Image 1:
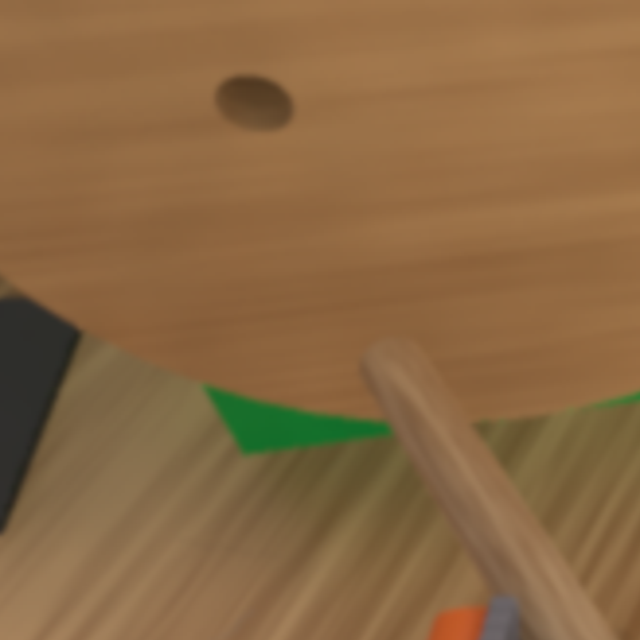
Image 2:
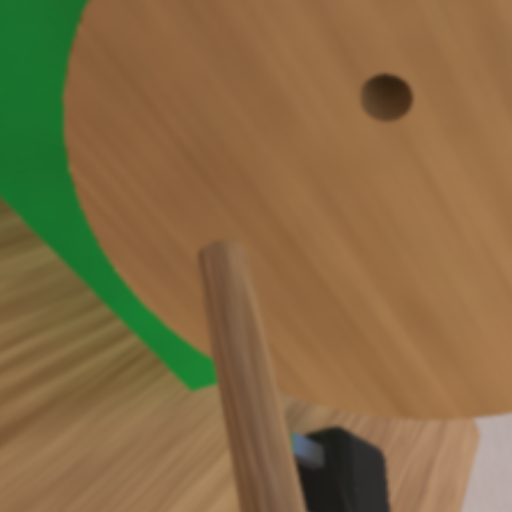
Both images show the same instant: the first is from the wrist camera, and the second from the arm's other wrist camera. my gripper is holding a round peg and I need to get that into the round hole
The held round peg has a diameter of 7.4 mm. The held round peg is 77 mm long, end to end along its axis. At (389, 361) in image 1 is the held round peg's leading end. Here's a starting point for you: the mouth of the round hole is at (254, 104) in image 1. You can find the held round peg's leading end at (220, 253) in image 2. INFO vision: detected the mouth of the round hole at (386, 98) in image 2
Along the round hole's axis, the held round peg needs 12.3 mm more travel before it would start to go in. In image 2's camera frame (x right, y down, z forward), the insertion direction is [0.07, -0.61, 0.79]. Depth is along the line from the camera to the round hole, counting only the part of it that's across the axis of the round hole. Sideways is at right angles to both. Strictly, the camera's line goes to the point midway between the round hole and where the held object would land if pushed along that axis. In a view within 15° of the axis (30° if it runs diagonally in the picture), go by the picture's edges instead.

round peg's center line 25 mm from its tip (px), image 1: (464, 479)
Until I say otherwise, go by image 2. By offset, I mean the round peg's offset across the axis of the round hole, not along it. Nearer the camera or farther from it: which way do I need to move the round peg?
Nearer the camera.
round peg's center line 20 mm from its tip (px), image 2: (245, 375)
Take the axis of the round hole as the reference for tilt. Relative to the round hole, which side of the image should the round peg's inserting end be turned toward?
Right
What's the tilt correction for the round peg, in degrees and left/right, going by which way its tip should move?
23.1° right
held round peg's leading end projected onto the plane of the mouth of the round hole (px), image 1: (393, 289)
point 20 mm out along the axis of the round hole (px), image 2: (378, 179)
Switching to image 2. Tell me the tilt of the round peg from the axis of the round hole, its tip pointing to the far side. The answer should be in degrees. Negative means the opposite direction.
-10.7
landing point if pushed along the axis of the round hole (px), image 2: (238, 202)
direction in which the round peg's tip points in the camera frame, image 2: [-0.27, -0.78, 0.57]
